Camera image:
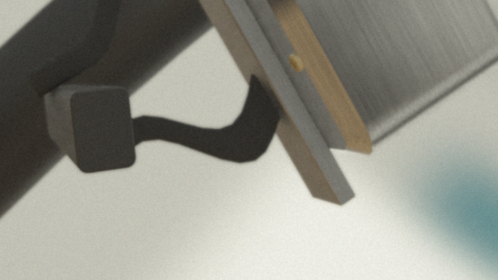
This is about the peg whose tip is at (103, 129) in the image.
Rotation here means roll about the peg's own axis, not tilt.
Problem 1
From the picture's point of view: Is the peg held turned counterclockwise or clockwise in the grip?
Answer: clockwise
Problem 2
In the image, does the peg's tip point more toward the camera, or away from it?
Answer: toward
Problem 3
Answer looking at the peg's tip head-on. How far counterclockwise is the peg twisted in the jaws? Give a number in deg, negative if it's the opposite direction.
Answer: -24
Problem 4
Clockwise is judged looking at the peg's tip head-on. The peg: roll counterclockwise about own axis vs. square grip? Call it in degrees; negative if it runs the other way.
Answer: -24
